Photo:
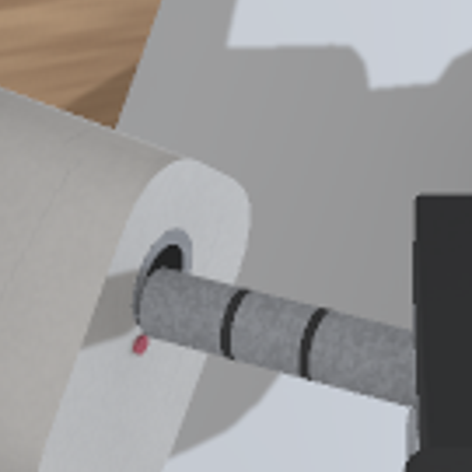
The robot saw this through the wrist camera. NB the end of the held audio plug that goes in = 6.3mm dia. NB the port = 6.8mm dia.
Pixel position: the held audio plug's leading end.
[147, 300]

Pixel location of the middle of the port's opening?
[162, 279]

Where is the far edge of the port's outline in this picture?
[178, 286]

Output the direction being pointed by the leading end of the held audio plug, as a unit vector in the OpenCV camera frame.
[-0.91, -0.27, 0.31]

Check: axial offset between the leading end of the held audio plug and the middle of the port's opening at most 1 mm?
yes

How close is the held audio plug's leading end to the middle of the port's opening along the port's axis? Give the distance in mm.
0 mm

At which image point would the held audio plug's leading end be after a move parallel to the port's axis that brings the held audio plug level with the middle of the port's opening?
[143, 298]

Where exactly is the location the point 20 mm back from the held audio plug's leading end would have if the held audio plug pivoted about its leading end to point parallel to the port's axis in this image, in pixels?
[340, 380]

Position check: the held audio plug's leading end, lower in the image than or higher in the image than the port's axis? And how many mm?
lower, 2 mm

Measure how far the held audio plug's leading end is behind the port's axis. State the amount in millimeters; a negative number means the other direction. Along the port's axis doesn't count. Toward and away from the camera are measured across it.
-2

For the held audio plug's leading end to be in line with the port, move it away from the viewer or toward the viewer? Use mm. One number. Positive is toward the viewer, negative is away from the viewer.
-2

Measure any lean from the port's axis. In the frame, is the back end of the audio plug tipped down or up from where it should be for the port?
up

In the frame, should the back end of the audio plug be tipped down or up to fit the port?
down
